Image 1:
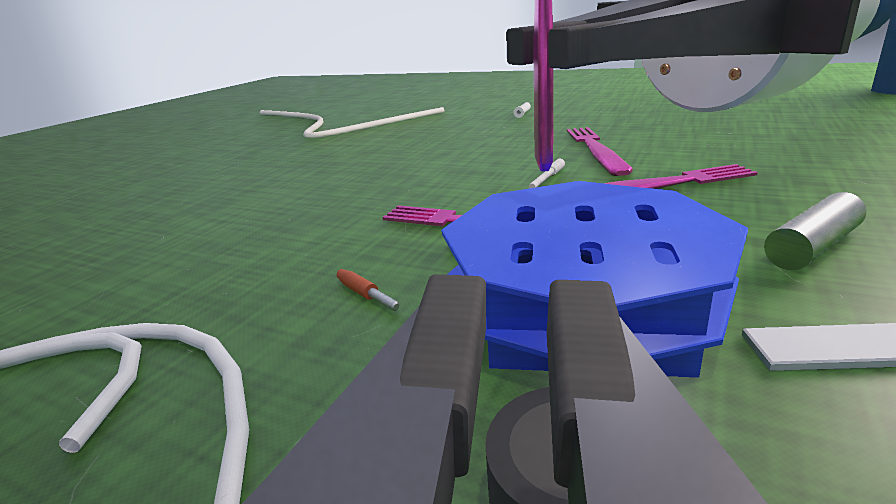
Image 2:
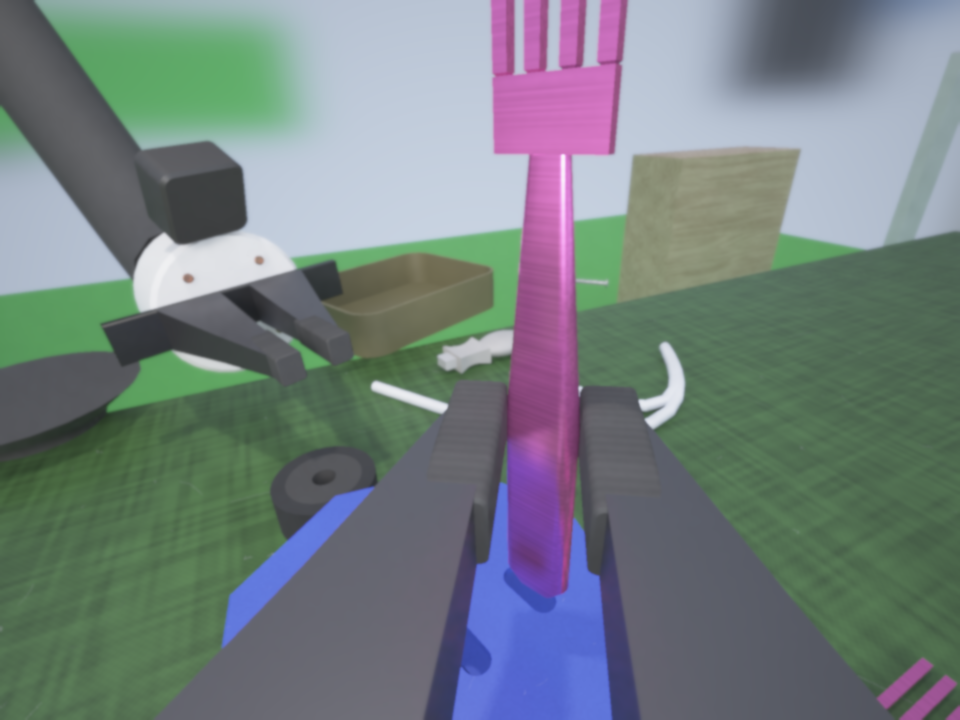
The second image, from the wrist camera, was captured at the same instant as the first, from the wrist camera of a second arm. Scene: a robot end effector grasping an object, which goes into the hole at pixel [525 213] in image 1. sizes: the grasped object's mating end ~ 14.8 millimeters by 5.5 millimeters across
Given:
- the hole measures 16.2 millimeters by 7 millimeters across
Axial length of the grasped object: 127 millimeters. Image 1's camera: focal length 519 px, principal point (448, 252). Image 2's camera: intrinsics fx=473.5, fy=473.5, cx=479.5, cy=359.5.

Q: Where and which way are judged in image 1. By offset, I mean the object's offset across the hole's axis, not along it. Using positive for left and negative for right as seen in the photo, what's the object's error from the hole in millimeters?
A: -7 mm
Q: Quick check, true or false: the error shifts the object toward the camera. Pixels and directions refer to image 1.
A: False
